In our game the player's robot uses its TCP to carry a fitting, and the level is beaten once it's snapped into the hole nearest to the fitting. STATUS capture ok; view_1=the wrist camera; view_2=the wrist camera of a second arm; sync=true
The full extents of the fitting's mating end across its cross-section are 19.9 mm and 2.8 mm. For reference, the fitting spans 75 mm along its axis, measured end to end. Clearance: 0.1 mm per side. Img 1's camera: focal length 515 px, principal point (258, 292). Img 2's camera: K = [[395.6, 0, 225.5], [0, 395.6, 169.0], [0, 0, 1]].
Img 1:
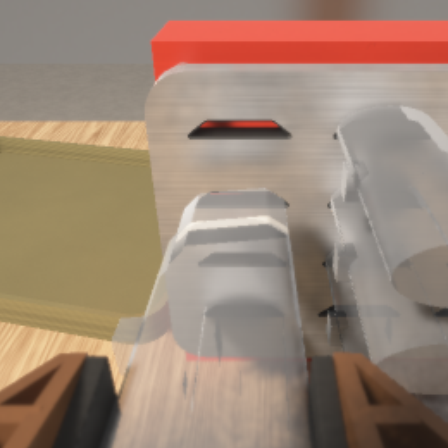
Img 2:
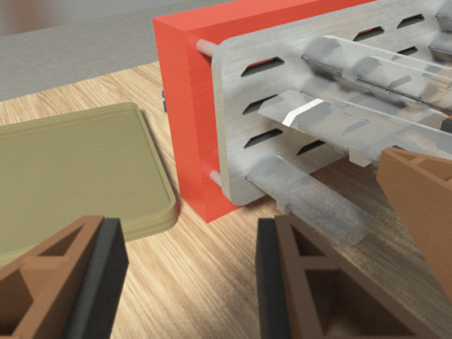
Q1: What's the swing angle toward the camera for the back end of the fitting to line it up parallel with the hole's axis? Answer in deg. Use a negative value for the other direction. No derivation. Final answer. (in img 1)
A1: -4.8
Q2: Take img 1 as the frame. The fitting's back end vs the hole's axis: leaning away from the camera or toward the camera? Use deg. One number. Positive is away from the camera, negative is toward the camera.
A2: -4.8
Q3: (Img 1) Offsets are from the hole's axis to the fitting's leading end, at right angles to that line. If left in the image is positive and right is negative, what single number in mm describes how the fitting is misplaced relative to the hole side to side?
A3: +1.6 mm
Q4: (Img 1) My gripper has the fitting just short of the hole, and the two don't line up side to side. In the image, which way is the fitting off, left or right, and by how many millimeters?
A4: Left, 1.6 mm
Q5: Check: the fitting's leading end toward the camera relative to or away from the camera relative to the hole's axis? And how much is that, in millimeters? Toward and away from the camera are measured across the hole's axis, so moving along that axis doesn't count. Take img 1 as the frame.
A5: Toward, 5.1 mm
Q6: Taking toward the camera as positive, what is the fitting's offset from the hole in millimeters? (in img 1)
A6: 5.1 mm
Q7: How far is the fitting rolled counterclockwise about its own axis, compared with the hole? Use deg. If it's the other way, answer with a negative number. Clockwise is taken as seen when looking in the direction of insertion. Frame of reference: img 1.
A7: 5.1
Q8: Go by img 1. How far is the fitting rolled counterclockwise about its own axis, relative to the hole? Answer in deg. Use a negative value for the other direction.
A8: 5.1
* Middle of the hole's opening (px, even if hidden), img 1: (241, 200)
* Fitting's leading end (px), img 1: (233, 196)
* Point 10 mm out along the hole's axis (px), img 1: (239, 221)
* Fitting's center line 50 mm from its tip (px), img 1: (217, 351)
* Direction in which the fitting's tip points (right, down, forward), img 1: [0.00, -0.52, 0.86]
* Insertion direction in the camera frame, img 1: [0.00, -0.59, 0.81]
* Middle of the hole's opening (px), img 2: (263, 103)
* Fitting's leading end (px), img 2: (277, 99)
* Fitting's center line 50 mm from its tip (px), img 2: (392, 141)
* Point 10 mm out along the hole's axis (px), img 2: (279, 111)
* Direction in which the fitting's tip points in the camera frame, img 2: [-0.55, -0.37, 0.75]
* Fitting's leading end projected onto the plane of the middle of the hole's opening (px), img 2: (261, 91)
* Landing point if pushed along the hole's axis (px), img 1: (235, 177)
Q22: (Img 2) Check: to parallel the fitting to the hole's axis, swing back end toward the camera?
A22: No
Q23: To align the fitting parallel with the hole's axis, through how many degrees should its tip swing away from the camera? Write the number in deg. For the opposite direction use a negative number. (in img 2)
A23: -2.7
